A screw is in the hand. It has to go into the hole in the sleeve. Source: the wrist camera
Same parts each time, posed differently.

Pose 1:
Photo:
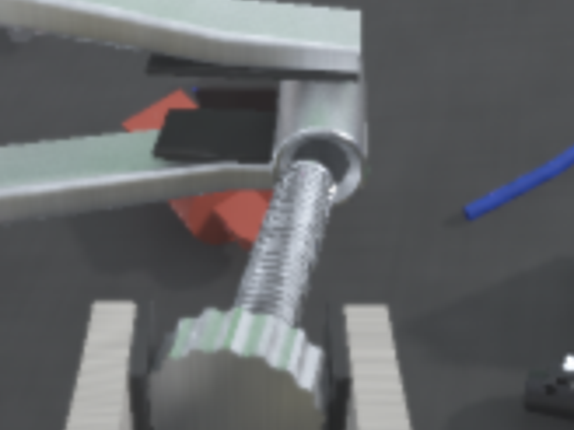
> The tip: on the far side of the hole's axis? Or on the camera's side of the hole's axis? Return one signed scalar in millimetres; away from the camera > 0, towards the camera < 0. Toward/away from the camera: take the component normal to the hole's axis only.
-2.0

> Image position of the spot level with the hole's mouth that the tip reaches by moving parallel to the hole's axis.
(308, 160)

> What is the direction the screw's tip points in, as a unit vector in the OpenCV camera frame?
[0.24, -0.53, 0.81]

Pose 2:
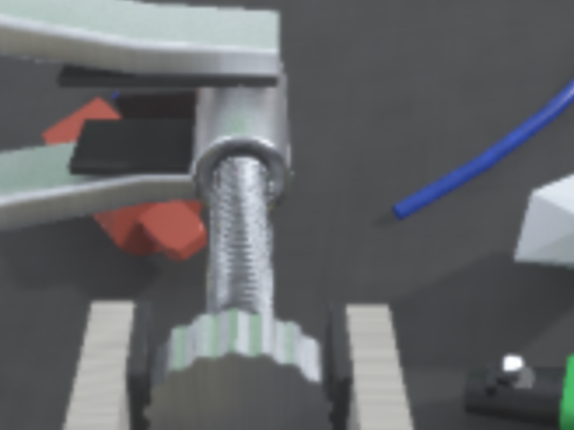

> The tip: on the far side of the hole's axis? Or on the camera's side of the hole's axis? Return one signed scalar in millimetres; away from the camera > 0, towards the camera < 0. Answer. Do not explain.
0.0

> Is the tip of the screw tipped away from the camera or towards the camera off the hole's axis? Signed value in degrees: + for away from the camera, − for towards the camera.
0

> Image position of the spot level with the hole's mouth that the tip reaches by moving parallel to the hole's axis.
(241, 179)

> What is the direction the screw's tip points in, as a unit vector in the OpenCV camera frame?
[0.03, -0.55, 0.84]

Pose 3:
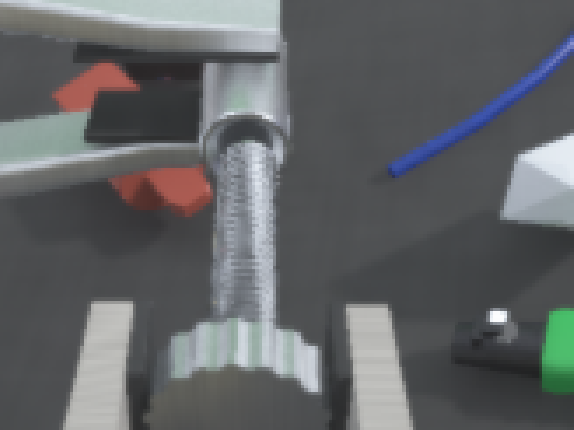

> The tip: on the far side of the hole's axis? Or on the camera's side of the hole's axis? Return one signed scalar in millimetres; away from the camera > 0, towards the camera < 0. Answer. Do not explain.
-7.8

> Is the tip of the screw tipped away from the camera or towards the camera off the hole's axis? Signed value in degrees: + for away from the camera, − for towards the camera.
-1

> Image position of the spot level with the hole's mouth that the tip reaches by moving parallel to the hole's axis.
(249, 115)

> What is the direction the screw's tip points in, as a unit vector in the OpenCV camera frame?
[0.05, -0.61, 0.79]
